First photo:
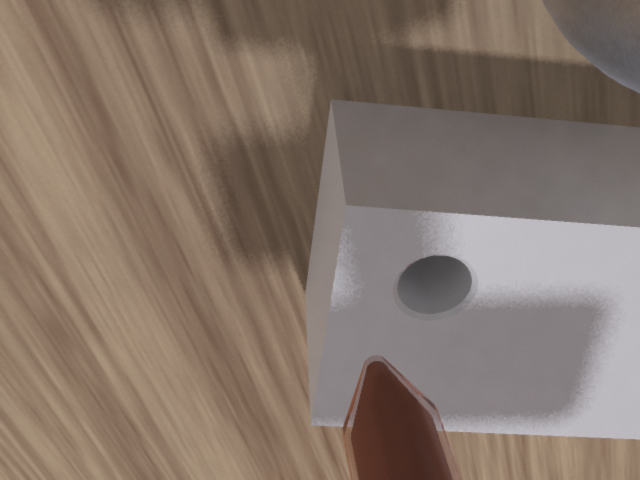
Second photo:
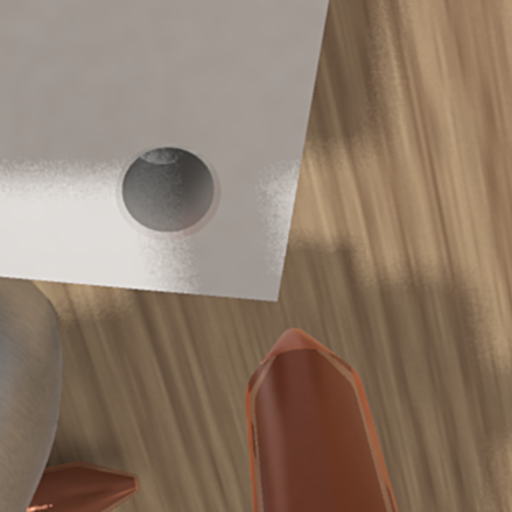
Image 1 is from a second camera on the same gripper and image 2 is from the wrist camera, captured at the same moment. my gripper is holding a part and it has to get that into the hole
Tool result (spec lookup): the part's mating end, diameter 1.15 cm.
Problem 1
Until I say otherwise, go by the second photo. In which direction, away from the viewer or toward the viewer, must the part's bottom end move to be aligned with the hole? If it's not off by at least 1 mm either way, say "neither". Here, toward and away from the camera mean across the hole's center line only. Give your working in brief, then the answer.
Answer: The second photo: tip at (294,339), hole at (168,192)
The first photo: tip at (374,363), hole at (435,288)
Let g be the gap along the axis, d the offset away from the second photo's camera, and s the offset to the right in the second photo
s ≈ 11.0 mm
In the second photo it looks 16.8 mm out along the axis: 0.4 g + 0.91 d - 0.11 s = 16.8
In the first photo it looks 7.1 mm out along the axis: 0.65 g - 0.76 d - 0.08 s = 7.1
Solving: g = 23.4 mm, d = 9.5 mm
Answer: toward
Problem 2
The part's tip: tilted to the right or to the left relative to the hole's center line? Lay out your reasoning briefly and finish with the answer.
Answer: Tip at (294,339)
20 mm back along its center line: (317,471)
If it were straight, that would be at (334,470)
The difference has a component of 17.3 px to the left
At about 11.71 px/mm, that's 17.3 / 11.71 = 1.5 mm
Its rear end leans asin(1.5 / 20) = 4° that way, so its tip points to the right
Answer: right
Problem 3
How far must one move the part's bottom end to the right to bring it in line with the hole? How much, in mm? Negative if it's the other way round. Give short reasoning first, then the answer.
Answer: Tip at (294,339), hole at (168,192)
Gap along the axis ≈ 23.4 mm
Pushed straight in, it lands at (263,240)
Its miss has a component of 83.7 px to the right
Scale that way ≈ 7.58 px/mm
Offset = 83.7 / 7.58 = 11.0 mm
Answer: -11.0
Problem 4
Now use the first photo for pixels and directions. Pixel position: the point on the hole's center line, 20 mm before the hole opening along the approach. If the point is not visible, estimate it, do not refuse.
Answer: (461,379)
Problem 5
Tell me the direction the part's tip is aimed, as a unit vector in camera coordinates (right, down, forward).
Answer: [-0.12, -0.56, 0.82]
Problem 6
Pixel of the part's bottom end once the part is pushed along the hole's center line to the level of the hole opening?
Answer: (358,255)
